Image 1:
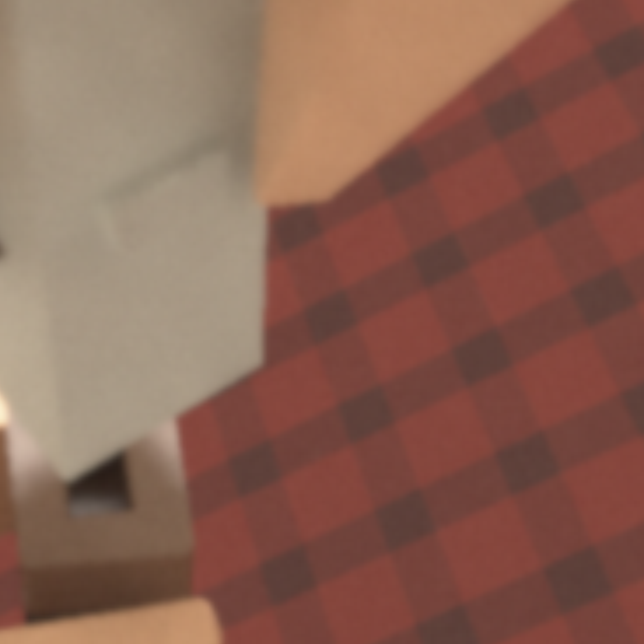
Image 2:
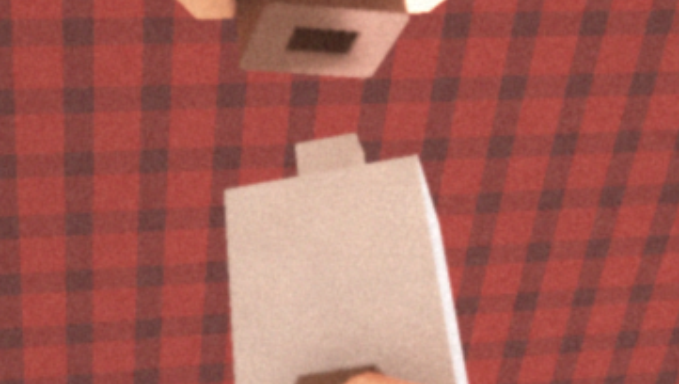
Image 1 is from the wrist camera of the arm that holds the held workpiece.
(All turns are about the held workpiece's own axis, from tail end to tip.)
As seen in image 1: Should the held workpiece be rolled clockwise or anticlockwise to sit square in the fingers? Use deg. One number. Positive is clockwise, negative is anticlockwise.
28

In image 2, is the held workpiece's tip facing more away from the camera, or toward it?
away

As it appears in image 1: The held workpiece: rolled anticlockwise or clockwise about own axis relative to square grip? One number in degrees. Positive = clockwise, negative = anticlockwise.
-28
